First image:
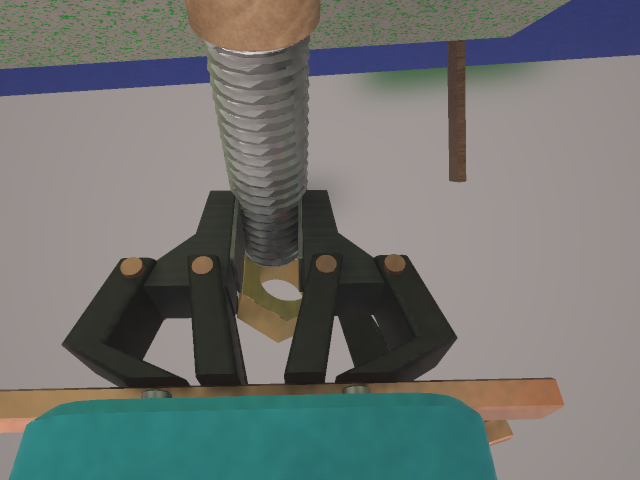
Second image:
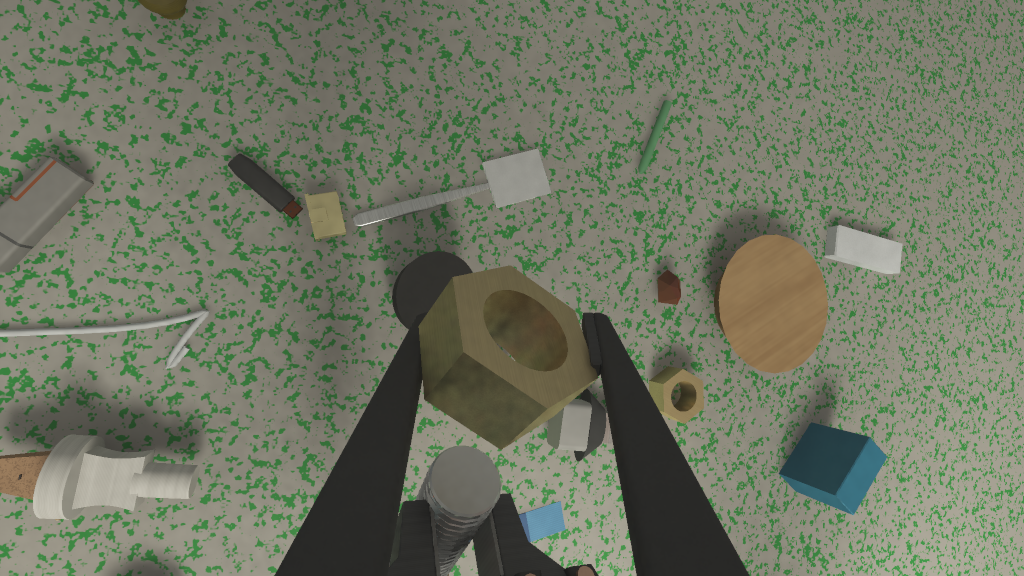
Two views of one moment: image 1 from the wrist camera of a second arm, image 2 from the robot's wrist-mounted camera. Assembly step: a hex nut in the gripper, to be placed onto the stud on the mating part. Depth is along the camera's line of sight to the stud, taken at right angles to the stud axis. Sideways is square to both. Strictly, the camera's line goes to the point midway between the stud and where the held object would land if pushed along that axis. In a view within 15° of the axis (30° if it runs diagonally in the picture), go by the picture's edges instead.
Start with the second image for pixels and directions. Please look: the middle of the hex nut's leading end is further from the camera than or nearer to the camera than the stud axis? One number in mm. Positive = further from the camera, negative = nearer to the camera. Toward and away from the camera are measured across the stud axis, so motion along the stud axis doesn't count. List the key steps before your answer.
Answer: The second image: leading end at [486, 372], stud at [466, 478]
The first image: leading end at [286, 277], stud at [273, 241]
Let g be the gap along the axis, d the offset away from the second image's camera, and s the offset to the right in the second image
s ≈ -7.1 mm
In the second image it looks 21.3 mm out along the axis: 0.5 g + 0.87 d + 0.04 s = 21.3
In the first image it looks 13.6 mm out along the axis: 0.6 g - 0.71 d + 0.37 s = 13.6
Solving: g = 33.6 mm, d = 5.5 mm
=> 5.5

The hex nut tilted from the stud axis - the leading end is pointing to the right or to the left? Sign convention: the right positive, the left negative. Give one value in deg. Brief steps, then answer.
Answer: Leading end at [486, 372]
10 mm back along its center line: [509, 347]
If it were straight, that would be at [499, 344]
The difference has a component of 10.0 px to the right
At about 4.69 px/mm, that's 10.0 / 4.69 = 2.1 mm
Its tail end leans asin(2.1 / 10) = 12° that way, so its leading end points to the left
=> -12
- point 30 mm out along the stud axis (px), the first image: [278, 292]
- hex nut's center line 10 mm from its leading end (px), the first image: [281, 291]
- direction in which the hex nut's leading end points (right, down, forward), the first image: [0.24, -0.62, -0.74]
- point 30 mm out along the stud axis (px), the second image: [500, 415]
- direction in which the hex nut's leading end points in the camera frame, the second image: [-0.52, 0.64, 0.57]
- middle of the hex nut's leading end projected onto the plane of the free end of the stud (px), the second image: [451, 448]
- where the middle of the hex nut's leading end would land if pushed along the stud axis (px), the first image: [283, 219]
